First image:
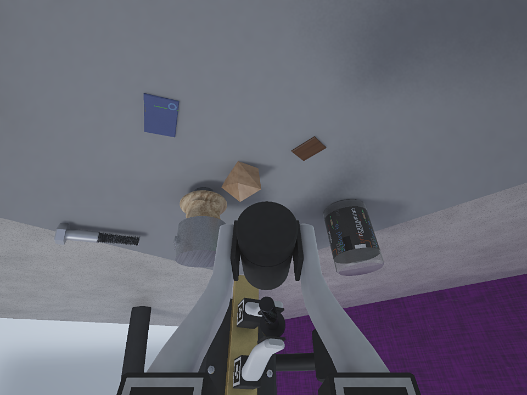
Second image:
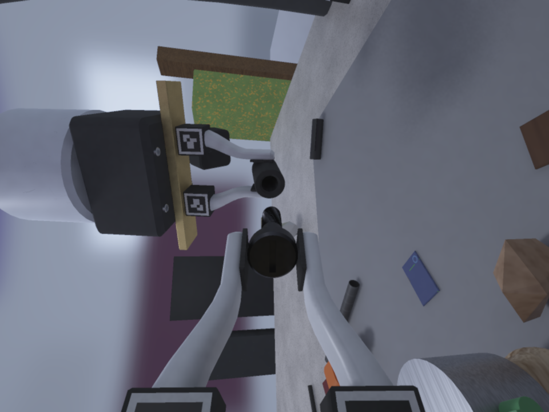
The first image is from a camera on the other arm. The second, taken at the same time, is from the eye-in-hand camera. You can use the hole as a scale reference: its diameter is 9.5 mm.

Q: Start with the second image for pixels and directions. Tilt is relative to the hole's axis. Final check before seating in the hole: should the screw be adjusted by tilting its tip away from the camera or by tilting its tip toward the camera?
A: It should be adjusted by tilting its tip 8° toward the camera.
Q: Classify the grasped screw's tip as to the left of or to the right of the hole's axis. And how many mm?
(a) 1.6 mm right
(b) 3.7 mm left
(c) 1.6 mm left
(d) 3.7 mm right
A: b
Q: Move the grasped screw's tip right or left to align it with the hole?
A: right
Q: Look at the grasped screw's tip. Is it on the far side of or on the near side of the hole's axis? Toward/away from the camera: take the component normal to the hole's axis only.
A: near side
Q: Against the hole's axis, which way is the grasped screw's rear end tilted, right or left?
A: left
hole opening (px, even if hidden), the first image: [266, 267]
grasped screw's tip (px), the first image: [266, 303]
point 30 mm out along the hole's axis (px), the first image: [265, 289]
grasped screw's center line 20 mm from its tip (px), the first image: [270, 316]
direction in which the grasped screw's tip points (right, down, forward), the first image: [-0.11, -0.65, -0.75]
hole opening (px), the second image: [270, 184]
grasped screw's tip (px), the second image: [271, 214]
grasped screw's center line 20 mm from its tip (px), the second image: [271, 232]
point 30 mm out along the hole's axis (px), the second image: [277, 205]
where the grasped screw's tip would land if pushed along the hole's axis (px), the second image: [262, 183]
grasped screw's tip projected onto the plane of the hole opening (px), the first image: [267, 277]
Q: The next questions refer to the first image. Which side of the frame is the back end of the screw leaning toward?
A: Right
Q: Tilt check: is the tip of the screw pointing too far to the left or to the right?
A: left
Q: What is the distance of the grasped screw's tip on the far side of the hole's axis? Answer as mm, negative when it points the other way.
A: -4.0
